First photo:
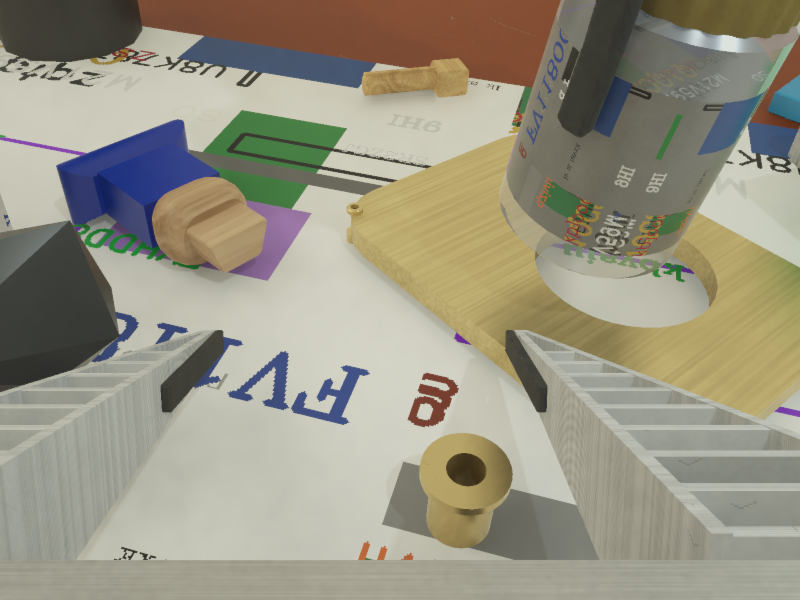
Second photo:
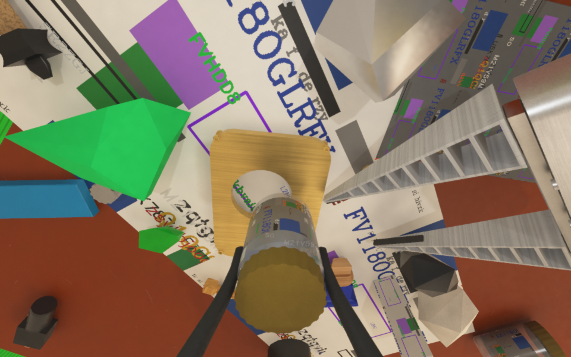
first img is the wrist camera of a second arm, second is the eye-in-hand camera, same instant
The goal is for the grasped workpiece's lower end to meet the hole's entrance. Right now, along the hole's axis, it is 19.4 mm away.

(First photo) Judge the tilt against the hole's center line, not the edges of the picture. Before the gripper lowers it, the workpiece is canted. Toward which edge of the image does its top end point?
Right

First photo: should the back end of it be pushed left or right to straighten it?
left

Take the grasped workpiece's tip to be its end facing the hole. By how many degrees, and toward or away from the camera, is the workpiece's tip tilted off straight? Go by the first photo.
4 degrees, away from the camera.

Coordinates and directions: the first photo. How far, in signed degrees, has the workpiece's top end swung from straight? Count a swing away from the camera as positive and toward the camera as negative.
-4°

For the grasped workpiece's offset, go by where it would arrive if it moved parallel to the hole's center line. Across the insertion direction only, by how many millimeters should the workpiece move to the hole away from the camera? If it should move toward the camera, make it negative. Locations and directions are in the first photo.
+11 mm

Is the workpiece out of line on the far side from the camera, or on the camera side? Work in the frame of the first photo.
On the camera side, 11 mm.

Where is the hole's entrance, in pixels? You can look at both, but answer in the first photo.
(624, 266)

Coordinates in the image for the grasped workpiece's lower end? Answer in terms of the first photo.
(585, 219)

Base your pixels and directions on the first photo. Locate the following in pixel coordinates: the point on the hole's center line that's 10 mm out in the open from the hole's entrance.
(633, 236)

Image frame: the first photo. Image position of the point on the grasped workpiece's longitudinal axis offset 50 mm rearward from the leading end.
(666, 33)

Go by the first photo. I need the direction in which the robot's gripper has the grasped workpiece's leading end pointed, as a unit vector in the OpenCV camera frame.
[-0.16, 0.67, 0.72]

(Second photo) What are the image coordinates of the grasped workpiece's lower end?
(281, 219)

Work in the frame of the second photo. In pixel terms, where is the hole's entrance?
(261, 197)

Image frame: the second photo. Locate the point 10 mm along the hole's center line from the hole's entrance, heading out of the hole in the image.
(260, 204)

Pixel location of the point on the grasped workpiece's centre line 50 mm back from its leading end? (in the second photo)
(281, 266)

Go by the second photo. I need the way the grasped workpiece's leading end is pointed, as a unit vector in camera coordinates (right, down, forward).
[-0.01, -0.36, 0.93]

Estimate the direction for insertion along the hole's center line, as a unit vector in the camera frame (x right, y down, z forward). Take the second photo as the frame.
[-0.02, -0.50, 0.87]

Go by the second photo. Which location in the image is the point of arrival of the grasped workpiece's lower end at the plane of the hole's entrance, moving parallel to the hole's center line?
(281, 203)

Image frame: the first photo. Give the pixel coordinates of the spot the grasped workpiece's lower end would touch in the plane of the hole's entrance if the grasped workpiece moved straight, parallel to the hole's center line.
(570, 279)
